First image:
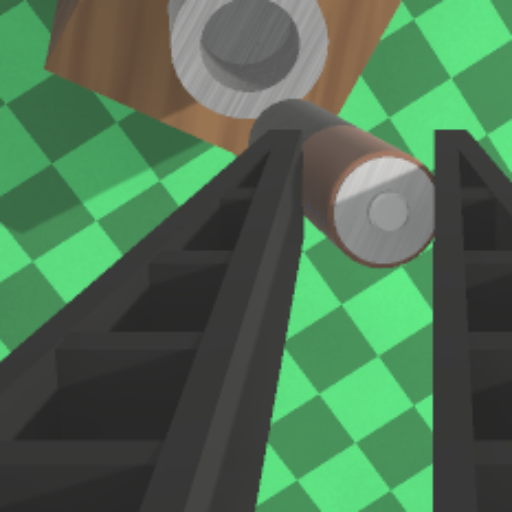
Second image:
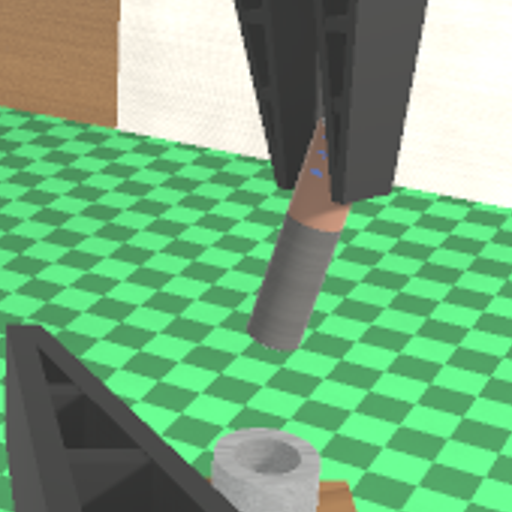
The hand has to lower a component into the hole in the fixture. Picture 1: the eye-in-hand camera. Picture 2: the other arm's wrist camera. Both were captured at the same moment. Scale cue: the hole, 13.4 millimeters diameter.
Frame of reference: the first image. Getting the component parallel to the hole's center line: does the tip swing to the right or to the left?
right
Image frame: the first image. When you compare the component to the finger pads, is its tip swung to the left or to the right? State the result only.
left
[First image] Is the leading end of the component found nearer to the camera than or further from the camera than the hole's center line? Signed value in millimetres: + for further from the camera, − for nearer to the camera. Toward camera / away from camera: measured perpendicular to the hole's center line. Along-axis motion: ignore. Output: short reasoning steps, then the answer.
The first image: tip at x=292, y=143, hole at x=250, y=45
The second image: tip at x=272, y=338, hole at x=266, y=455
Let g be the gap along the axis, d the offset away from the first image's camera, and s the offset to the right in the first image
s ≈ 2.1 mm
In the first image it looks 12.3 mm out along the axis: 0.3 g + 0.95 d - 0.02 s = 12.3
In the second image it looks 22.2 mm out along the axis: 0.85 g - 0.41 d - 0.34 s = 22.2
Solving: g = 28.8 mm, d = 3.9 mm
Final answer: 3.9
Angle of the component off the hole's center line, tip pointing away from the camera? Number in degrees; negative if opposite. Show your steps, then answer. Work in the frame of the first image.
Tip at x=292, y=143
30 mm back along its center line: x=350, y=184
If it were straight, that would be at x=322, y=253
The difference has a component of 55.4 px nearer to the camera
At about 9.37 px/mm, that's 55.4 / 9.37 = 5.9 mm
Its rear end leans asin(5.9 / 30) = 11° that way, so its tip points further from the camera
Final answer: 11
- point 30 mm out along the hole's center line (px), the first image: x=268, y=122
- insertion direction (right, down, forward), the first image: [-0.19, -0.28, 0.94]
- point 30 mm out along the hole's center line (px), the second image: x=277, y=323
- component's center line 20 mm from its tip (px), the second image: x=305, y=245
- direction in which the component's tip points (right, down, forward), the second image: [-0.22, 0.90, 0.39]
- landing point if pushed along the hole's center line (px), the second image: x=262, y=466
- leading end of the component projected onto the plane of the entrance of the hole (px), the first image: x=271, y=66
